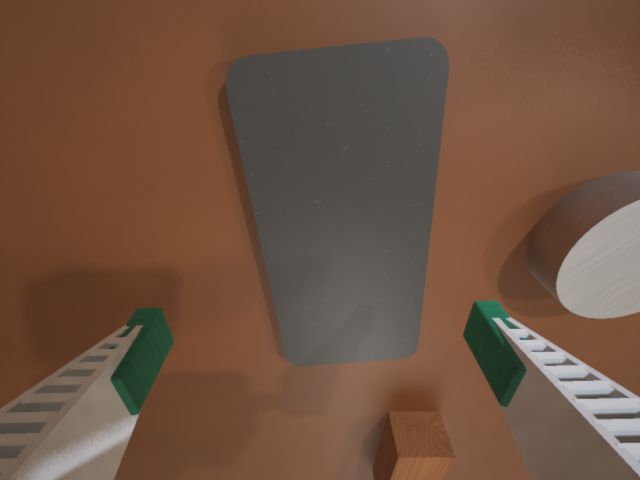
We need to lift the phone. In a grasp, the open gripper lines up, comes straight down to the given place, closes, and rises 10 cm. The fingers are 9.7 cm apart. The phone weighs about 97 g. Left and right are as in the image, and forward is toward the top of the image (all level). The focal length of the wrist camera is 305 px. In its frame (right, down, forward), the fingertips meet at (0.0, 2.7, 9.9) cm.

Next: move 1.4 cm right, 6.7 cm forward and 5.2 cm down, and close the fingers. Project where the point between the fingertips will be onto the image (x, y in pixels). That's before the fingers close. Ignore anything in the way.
(355, 80)

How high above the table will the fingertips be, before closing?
0.6 cm

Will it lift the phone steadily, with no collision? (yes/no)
yes

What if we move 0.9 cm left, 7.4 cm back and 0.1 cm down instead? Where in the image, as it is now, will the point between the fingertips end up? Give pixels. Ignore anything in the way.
(298, 439)

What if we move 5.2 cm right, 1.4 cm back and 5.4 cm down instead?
(421, 260)

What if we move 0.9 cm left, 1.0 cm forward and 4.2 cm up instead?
(271, 451)
